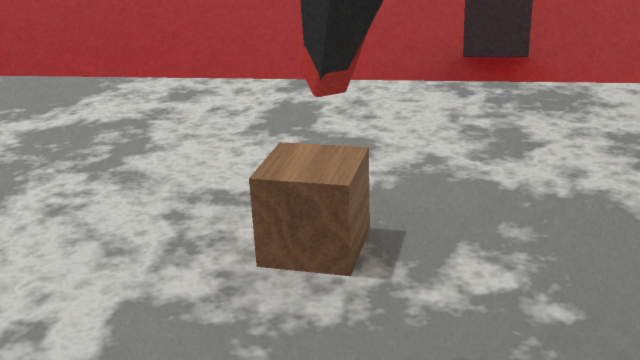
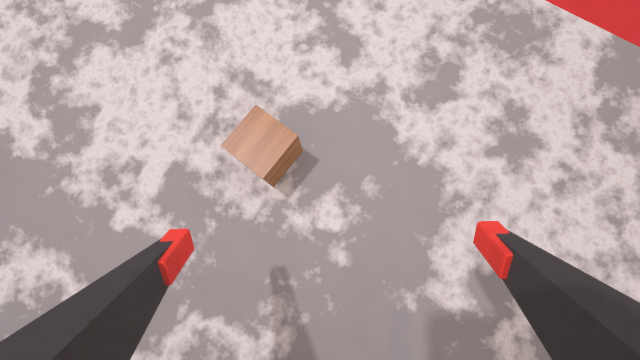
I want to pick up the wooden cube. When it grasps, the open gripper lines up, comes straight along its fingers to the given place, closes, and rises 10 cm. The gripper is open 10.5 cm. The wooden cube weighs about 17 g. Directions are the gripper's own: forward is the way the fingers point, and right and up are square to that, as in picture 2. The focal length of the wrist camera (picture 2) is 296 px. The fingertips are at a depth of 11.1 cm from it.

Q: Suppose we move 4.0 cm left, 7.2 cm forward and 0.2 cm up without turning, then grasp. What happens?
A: It slips out as the fingers close.
